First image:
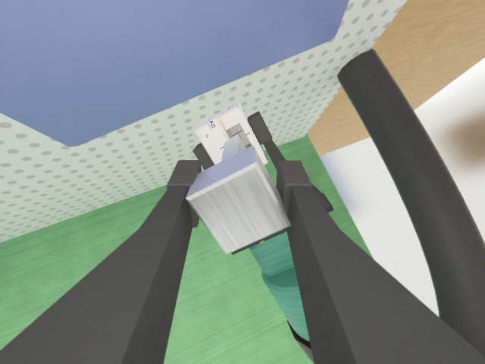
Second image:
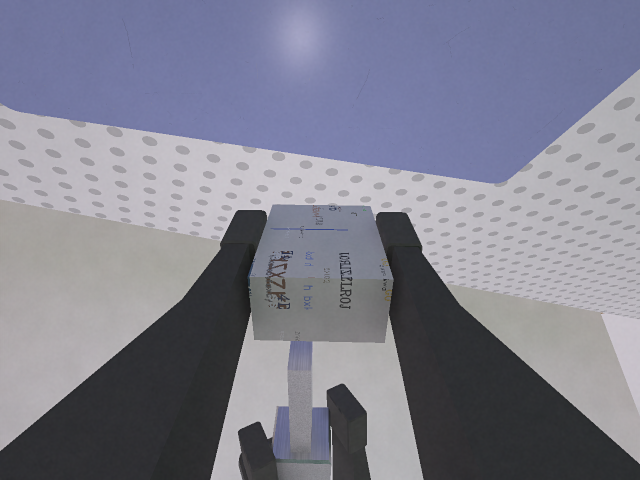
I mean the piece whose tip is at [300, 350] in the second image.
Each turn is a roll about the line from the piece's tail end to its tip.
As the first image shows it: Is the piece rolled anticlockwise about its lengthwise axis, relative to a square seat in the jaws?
Yes
